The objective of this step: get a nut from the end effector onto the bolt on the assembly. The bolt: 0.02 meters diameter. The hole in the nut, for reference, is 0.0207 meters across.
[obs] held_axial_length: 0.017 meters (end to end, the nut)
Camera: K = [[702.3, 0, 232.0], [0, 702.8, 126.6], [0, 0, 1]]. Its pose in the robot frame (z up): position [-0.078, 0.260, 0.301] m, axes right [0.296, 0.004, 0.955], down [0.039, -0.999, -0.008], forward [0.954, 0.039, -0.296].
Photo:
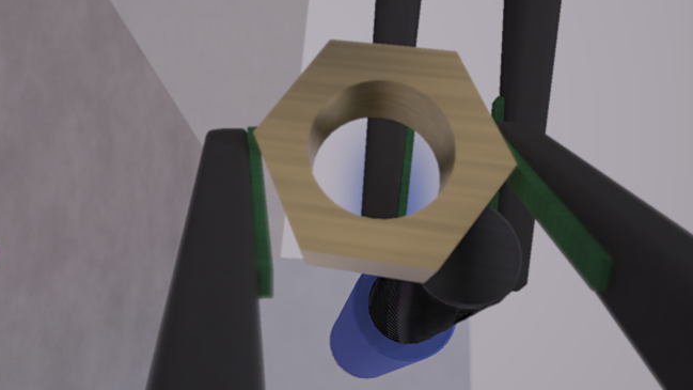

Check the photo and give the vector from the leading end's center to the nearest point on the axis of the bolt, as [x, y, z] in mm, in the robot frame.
[0.4, -9.2, 16.8]
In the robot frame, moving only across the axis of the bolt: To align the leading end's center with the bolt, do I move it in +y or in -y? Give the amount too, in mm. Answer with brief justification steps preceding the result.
Move right ≈ 16.1 mm, along [0.23, 0.03, 0.97]
Move down in the image ≈ 10.2 mm, along [-0.32, -0.94, 0.10]
y: 16.1 × 0.03 + 10.2 × -0.94 = -9.1 mm
=> 9.1 mm -y
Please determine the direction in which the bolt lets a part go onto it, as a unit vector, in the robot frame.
[0.92, -0.34, -0.21]
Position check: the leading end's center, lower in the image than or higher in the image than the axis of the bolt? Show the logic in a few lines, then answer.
Leading end at (375, 176), bolt at (465, 251)
Gap along the axis ≈ 11.7 mm
Pushed straight on, it lands at (367, 196)
Its miss has a component of 56.8 px up in the image
Scale that way ≈ 5.56 px/mm
Offset = 56.8 / 5.56 = 10.2 mm
=> higher
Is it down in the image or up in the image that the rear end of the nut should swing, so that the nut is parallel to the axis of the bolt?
up
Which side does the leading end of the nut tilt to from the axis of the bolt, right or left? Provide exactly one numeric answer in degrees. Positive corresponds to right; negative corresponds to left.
4
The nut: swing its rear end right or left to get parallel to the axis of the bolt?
right
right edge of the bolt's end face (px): (519, 250)
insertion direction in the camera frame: [0.07, 0.37, 0.92]
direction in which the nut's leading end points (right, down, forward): [0.15, 0.31, 0.94]
